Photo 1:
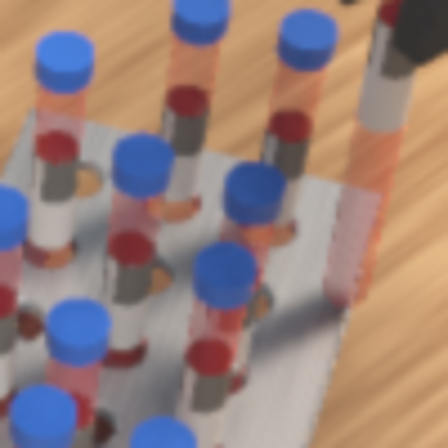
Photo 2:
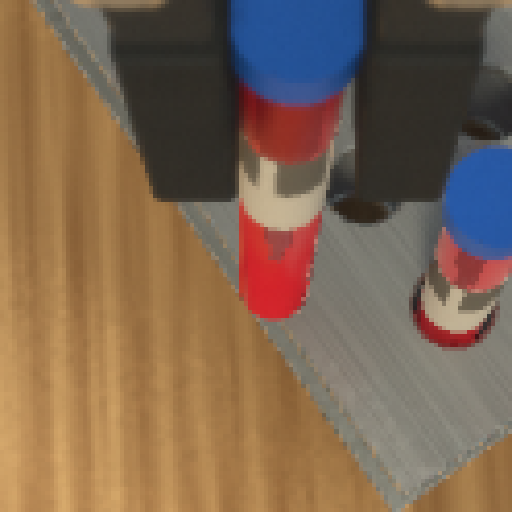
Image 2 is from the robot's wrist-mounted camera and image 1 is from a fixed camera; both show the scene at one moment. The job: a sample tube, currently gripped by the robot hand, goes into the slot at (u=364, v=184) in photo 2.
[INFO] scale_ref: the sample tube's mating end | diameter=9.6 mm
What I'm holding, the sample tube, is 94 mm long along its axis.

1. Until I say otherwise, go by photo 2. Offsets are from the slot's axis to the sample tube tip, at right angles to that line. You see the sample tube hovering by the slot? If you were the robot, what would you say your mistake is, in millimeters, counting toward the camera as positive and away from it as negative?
+16.4 mm

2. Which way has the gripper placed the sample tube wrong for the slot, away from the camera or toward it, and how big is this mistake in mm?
Toward the camera, 16.4 mm.

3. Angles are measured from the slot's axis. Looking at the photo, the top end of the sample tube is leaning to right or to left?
right

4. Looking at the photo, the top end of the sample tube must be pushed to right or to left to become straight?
left
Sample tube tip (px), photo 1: [344, 292]
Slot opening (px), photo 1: [245, 298]
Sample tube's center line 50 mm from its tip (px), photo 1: [384, 102]
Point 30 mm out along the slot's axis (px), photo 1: [265, 192]
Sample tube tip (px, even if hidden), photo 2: [274, 287]
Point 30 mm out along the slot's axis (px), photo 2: [374, 112]
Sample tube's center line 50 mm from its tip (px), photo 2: [283, 179]
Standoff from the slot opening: 2.8 mm
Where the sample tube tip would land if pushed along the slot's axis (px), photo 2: [274, 292]
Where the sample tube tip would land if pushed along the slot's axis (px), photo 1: [341, 301]

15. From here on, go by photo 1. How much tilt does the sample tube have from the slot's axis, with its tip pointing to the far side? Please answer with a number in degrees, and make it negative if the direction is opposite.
-1

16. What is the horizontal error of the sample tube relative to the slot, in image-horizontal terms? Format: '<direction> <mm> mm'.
right 19.8 mm

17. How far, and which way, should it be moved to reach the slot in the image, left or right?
19.8 mm left
